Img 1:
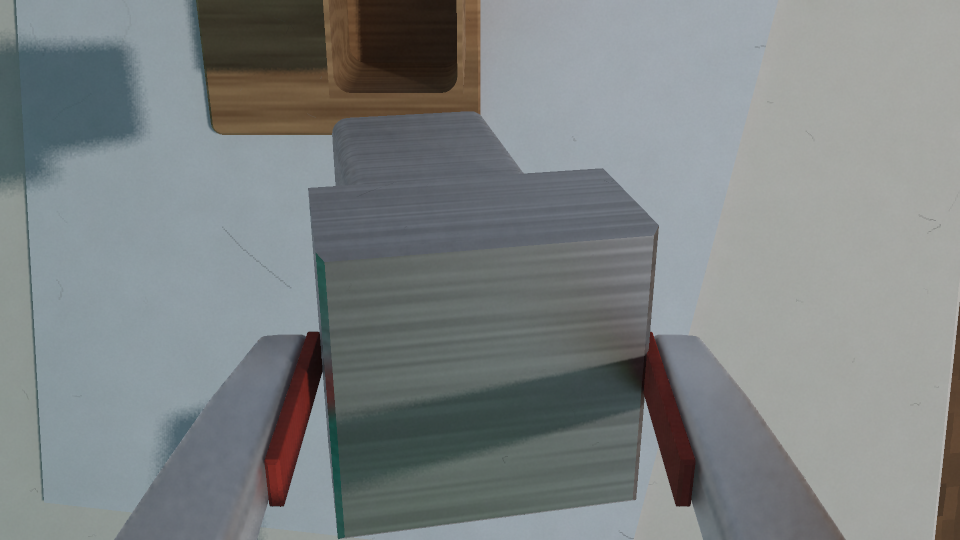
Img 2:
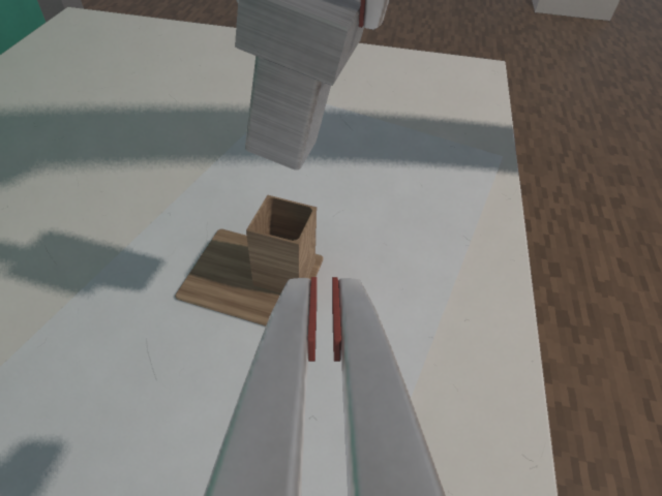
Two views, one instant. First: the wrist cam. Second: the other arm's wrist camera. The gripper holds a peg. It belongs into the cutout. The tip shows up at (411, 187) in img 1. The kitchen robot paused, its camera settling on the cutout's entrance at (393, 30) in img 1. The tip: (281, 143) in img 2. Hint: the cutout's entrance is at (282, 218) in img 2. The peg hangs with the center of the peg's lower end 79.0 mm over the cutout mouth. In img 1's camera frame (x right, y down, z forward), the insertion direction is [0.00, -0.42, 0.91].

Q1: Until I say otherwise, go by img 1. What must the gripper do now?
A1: Swing the peg's back end 11° to the left, pivoting on its tip. Shift the peg 9.6 mm to the left and 18.1 mm toward the top of the picture. Then slide it straight in.
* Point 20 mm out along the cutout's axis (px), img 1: (387, 45)
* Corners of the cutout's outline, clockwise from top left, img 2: (268, 196), (314, 207), (297, 242), (248, 229)
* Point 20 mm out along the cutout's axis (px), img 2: (281, 197)
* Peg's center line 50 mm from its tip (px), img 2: (297, 62)
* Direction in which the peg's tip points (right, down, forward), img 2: [-0.22, 0.60, 0.77]
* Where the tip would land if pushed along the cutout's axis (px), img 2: (285, 239)
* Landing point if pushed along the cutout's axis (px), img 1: (428, 93)

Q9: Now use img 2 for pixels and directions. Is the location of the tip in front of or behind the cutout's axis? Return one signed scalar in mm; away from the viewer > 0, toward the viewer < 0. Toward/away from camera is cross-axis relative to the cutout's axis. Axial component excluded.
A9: -20.4

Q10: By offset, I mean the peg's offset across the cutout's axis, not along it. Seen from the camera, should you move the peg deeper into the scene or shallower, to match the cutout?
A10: Deeper

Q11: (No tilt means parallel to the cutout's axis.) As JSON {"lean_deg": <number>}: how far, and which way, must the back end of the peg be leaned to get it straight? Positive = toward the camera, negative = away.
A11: {"lean_deg": -4}
